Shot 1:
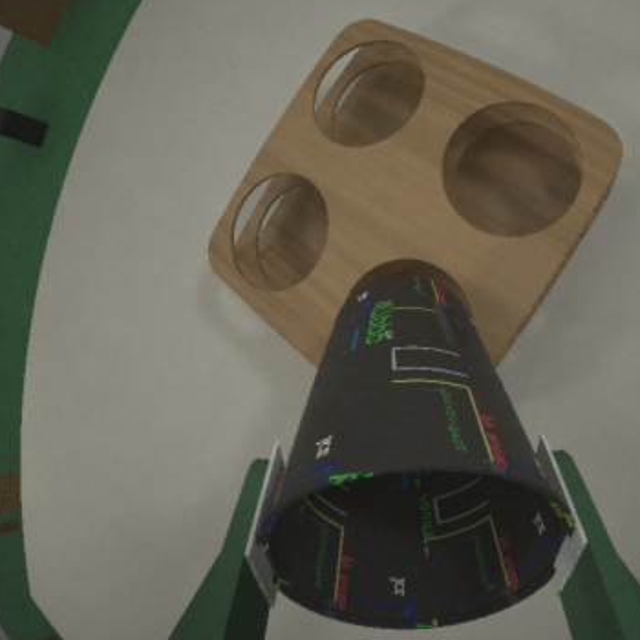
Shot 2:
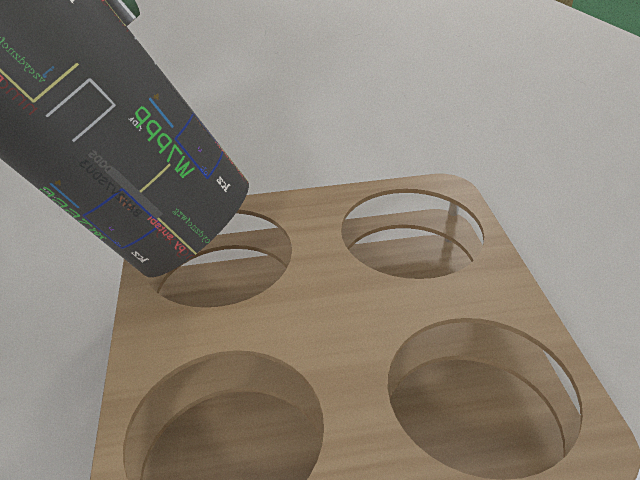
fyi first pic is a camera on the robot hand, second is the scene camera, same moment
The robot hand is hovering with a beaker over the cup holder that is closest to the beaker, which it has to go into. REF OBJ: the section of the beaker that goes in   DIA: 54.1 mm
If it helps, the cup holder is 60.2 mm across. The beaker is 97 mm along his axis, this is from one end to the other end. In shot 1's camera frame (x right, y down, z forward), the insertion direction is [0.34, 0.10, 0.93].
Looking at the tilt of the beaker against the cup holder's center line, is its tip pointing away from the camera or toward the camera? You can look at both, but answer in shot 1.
away

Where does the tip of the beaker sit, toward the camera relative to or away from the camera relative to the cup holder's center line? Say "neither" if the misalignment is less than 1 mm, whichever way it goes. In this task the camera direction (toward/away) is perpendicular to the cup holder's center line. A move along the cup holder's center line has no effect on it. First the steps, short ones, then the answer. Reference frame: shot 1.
Shot 1: tip at [402, 341], cup holder at [403, 329]
Shot 2: tip at [195, 225], cup holder at [218, 253]
Let g be the gap along the axis, d the offset away from shot 1's camera, and s the offset downward in shot 1
s ≈ 4.6 mm
In shot 1 it looks 0.4 mm out along the axis: 0.34 g + 0.94 d - 0.03 s = 0.4
In shot 2 it looks 12.7 mm out along the axis: 0.76 g + 0.37 d + 0.53 s = 12.7
Solving: g = 16.1 mm, d = -5.2 mm
=> toward

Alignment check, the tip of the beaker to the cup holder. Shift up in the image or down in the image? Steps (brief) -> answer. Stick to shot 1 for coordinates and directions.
Tip at [402, 341], cup holder at [403, 329]
Gap along the axis ≈ 15.9 mm
Pushed straight in, it lands at [415, 339]
Its miss has a component of 11.1 px down in the image
Scale that way ≈ 2.4 px/mm
Offset = 11.1 / 2.4 = 4.6 mm
=> up
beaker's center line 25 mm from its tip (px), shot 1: [405, 379]
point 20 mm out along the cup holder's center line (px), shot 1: [385, 330]
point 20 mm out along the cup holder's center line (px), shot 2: [211, 214]
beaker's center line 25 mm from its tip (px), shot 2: [149, 178]
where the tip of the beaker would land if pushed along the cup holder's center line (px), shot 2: [201, 255]

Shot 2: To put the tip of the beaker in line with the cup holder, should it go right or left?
right

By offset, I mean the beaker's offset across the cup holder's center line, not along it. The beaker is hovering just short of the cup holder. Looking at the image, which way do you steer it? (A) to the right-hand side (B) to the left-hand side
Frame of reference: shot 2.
A
